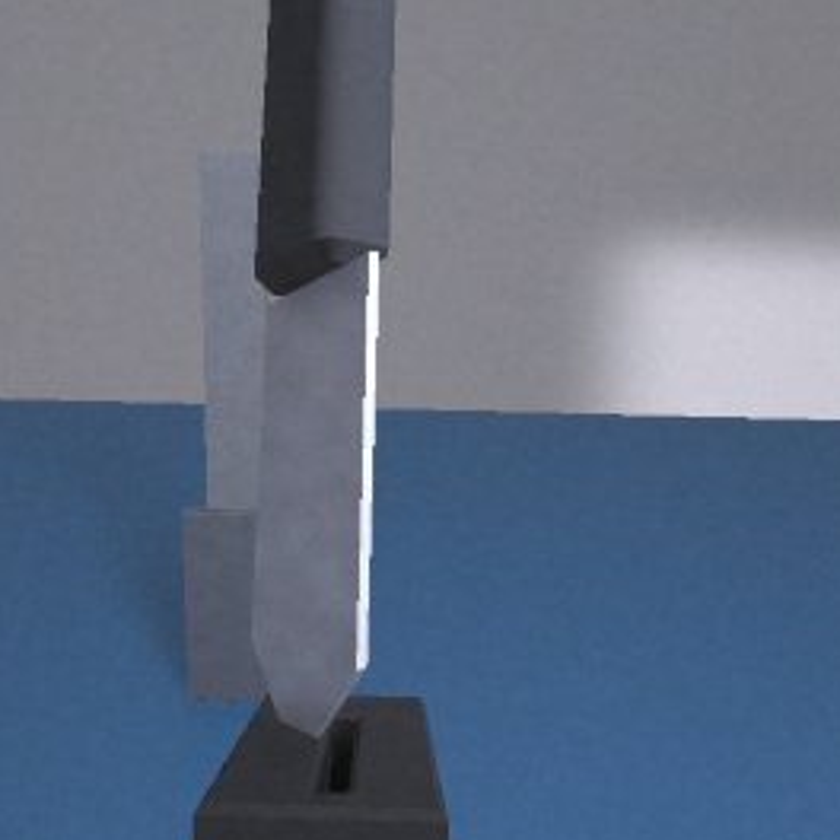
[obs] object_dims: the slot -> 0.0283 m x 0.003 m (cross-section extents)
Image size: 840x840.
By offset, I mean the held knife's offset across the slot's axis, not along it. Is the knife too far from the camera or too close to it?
Too far from the camera, by 3.4 mm.
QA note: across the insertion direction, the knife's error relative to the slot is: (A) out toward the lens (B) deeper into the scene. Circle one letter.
B
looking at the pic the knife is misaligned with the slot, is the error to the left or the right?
to the left
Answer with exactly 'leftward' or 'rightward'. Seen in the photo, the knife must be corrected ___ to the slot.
rightward
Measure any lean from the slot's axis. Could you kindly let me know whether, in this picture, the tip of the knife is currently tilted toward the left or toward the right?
The tip is tilted toward the left.
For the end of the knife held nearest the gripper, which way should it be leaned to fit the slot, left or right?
left
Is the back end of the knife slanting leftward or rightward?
It slants rightward.
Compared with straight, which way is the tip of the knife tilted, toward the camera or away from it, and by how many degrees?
Toward the camera, 2°
